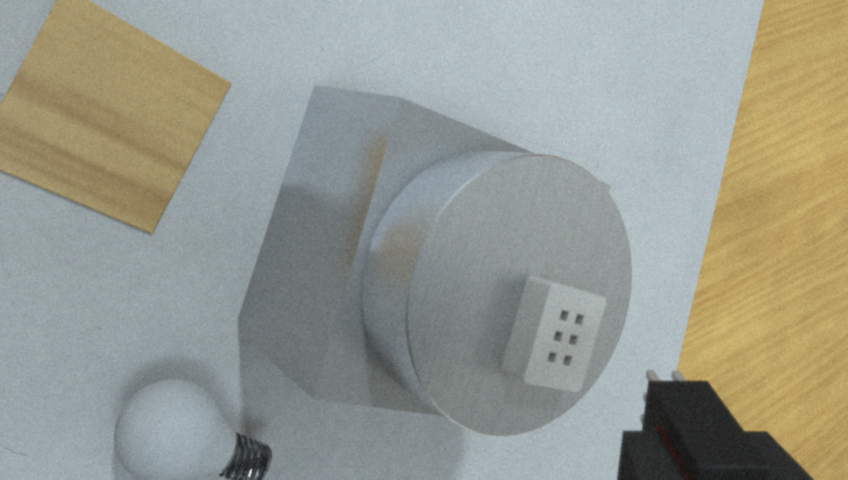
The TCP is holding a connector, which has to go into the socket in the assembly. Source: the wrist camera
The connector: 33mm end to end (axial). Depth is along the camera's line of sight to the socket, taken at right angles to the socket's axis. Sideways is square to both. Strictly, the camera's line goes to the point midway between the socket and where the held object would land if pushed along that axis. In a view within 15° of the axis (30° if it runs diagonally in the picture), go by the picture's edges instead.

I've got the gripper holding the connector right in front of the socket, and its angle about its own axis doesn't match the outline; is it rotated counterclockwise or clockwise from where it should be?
It's rotated 21° counterclockwise from where it should be.
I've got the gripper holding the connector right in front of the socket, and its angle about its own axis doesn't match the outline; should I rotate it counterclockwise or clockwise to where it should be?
Rotate it 21° clockwise.
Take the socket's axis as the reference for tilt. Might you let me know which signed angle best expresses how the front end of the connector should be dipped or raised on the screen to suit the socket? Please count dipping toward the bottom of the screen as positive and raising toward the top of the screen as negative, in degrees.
+22°
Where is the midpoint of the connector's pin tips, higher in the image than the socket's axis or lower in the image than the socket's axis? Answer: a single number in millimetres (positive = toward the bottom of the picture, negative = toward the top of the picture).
4
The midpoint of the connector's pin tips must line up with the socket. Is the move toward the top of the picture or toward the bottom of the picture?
up
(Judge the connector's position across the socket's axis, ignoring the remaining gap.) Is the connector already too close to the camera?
No
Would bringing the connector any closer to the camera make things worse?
No
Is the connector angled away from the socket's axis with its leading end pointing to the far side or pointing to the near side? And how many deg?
24 degrees to the far side
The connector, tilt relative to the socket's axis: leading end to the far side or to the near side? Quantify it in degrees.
24 degrees to the far side
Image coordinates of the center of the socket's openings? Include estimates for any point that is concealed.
(566, 339)
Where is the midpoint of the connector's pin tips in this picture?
(659, 395)
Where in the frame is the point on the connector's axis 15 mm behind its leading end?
(685, 440)
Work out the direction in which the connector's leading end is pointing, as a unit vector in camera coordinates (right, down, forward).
[-0.01, -0.33, 0.94]
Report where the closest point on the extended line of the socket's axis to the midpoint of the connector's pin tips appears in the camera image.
(661, 375)
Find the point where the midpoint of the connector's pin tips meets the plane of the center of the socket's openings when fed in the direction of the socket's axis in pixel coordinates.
(565, 356)
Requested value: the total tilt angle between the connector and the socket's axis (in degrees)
32
